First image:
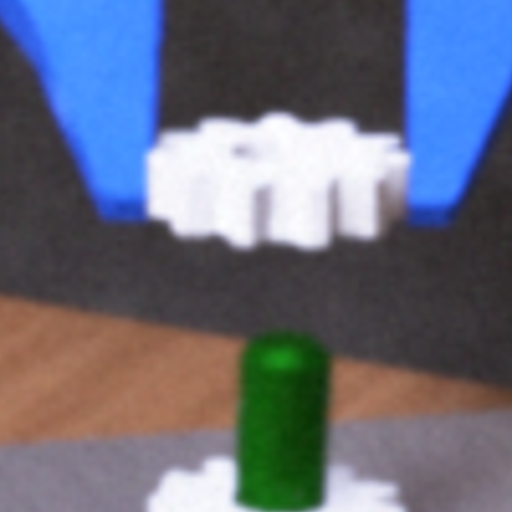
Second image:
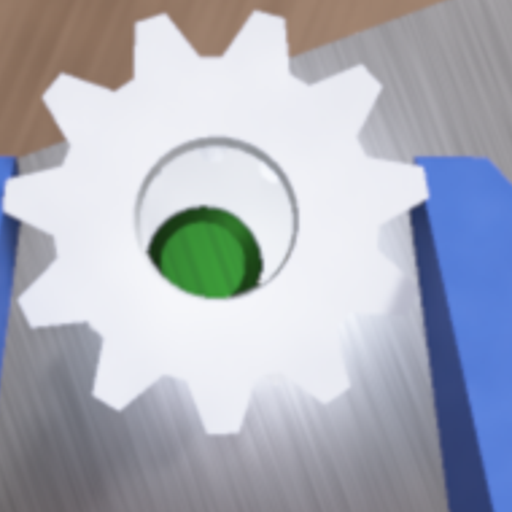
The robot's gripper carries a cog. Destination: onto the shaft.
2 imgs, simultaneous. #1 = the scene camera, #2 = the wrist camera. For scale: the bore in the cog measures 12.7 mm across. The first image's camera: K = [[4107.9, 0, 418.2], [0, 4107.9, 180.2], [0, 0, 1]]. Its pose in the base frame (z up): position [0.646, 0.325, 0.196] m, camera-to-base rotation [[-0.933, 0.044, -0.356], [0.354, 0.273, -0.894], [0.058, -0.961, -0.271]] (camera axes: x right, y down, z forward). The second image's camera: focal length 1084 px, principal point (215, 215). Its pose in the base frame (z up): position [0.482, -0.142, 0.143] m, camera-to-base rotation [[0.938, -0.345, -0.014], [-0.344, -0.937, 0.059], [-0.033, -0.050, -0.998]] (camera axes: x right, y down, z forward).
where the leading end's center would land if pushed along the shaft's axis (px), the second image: (222, 230)
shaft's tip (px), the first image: (287, 340)
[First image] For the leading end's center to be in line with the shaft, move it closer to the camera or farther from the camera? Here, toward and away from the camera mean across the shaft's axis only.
farther
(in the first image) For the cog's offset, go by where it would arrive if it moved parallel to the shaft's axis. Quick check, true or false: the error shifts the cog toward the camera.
True
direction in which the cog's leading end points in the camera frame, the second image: [0.00, 0.05, 1.00]
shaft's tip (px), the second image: (202, 264)
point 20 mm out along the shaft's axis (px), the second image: (191, 263)
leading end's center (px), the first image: (278, 209)
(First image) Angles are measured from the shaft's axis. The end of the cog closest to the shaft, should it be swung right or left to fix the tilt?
It should be swung left.
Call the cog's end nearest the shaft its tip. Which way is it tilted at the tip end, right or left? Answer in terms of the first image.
right
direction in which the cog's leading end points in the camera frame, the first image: [-0.02, 0.96, 0.27]
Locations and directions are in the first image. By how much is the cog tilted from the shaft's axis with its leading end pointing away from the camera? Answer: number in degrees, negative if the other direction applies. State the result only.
-0.2
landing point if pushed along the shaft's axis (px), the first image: (271, 348)
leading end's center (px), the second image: (216, 222)
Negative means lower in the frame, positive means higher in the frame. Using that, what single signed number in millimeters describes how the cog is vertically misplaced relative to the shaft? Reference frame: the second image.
+3.3 mm
